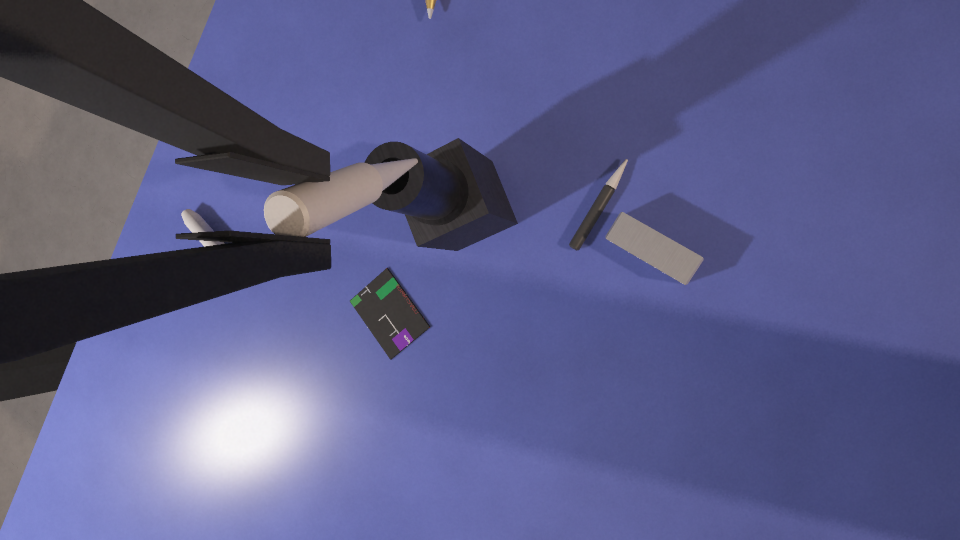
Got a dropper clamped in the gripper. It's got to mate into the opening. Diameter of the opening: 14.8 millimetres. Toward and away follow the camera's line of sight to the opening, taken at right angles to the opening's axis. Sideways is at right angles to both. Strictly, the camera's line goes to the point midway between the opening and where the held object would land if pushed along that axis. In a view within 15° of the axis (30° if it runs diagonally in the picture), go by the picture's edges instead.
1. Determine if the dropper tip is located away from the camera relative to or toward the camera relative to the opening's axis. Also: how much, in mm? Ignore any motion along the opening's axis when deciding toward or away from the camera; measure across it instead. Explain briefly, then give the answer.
Leading end at (415, 161), opening at (391, 175)
Gap along the axis ≈ 0.5 mm
Pushed straight in, it lands at (415, 161)
Its miss has a component of 16.9 px toward the camera
Scale that way ≈ 2.3 px/mm
Offset = 16.9 / 2.3 = 7.3 mm
=> toward, 7.3 mm

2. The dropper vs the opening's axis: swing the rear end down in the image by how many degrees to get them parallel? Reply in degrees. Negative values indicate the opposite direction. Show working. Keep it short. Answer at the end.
Leading end at (415, 161)
50 mm back along its center line: (352, 188)
If it were straight, that would be at (348, 129)
The difference has a component of 52.3 px down in the image
At about 3.27 px/mm, that's 52.3 / 3.27 = 16.0 mm
Its rear end leans asin(16.0 / 50) = 19° that way, so its leading end points up in the image
=> -19
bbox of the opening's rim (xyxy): [375, 157, 409, 194]
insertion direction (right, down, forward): [0.30, 0.01, 0.95]
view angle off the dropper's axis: 25°
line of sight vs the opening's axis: 28°
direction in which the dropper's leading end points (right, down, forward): [0.29, -0.34, 0.90]
